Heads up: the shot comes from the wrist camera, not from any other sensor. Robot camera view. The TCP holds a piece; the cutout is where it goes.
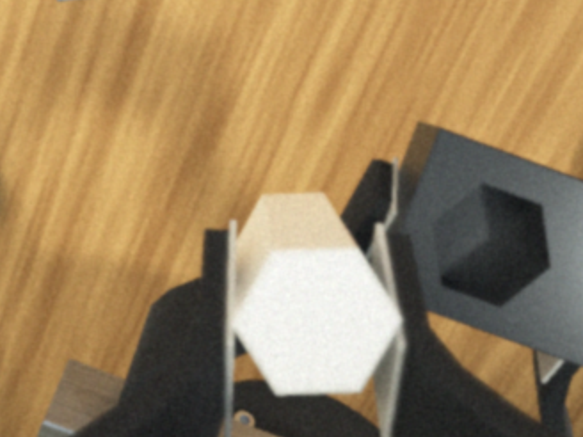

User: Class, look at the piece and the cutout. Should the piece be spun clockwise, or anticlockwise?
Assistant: clockwise

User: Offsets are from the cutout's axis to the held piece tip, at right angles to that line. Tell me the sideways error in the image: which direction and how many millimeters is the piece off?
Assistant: Left, 29.4 mm

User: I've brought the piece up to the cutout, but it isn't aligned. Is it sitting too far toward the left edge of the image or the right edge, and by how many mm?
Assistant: The left edge, 29.4 mm

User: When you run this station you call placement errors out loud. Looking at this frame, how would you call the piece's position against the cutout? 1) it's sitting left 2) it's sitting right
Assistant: 1
